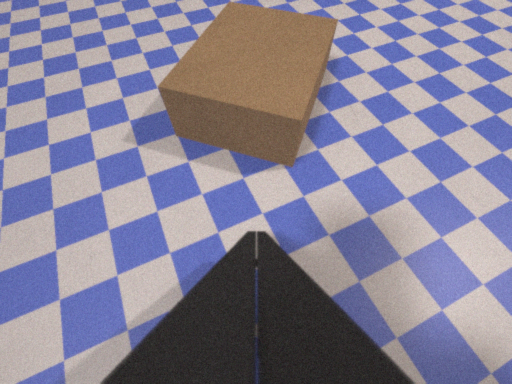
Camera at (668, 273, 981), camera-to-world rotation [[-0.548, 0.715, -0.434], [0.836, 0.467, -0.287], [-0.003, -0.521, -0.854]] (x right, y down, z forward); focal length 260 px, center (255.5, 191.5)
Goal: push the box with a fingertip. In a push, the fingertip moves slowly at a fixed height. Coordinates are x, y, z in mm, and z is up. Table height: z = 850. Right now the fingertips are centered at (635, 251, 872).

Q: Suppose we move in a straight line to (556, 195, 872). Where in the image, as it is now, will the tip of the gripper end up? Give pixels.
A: (250, 98)

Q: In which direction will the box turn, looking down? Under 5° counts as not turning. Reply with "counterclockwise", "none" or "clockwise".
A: none

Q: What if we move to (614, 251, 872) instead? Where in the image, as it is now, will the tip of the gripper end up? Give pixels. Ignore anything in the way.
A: (280, 209)

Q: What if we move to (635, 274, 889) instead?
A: (309, 262)
